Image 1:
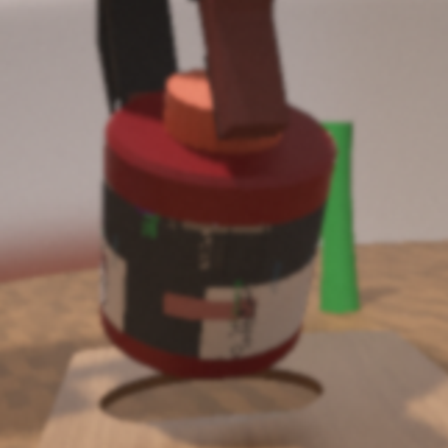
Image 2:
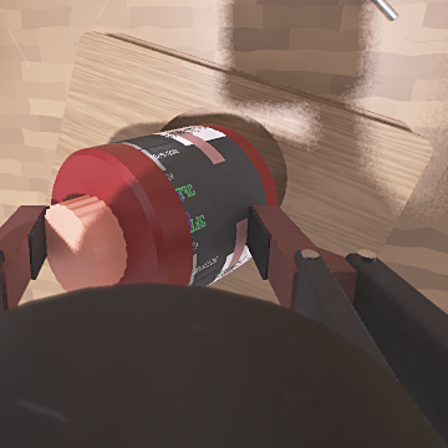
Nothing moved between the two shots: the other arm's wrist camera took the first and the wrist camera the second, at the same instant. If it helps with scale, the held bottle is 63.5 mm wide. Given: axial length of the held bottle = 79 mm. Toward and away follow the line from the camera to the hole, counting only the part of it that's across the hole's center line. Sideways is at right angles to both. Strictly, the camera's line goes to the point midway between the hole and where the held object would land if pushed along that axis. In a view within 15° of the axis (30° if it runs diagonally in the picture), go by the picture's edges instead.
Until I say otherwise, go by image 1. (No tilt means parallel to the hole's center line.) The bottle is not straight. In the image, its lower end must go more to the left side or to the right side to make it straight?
right

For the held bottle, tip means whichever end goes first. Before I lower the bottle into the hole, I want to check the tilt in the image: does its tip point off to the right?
No

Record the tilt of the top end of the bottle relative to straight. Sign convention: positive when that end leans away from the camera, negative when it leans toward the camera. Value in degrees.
-26°

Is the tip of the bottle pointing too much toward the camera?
No

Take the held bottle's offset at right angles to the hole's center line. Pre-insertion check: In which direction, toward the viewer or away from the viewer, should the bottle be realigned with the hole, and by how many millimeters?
Toward the viewer, 5 mm

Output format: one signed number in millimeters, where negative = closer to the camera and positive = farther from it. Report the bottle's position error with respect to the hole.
5
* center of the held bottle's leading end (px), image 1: (200, 320)
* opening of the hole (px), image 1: (210, 392)
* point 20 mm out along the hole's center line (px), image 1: (206, 331)
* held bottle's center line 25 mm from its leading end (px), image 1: (207, 254)
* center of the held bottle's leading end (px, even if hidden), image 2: (216, 192)
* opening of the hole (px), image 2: (213, 176)
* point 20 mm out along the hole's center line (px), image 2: (205, 189)
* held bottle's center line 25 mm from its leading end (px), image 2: (179, 207)
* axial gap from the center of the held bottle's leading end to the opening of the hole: 23 mm
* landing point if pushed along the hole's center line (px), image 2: (224, 177)
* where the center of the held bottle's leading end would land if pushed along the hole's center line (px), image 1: (205, 388)
